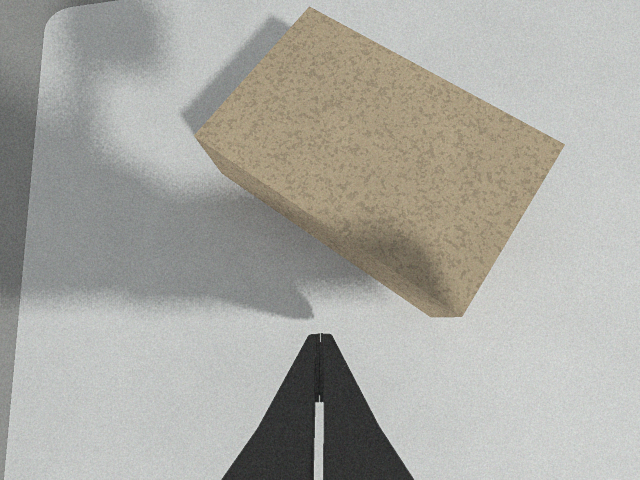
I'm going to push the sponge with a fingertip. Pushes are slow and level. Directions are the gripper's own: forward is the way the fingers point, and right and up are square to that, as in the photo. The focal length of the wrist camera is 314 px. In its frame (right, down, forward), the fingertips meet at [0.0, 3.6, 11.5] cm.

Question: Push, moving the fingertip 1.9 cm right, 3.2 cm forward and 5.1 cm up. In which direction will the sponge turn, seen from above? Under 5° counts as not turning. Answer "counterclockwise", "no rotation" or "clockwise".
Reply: no rotation
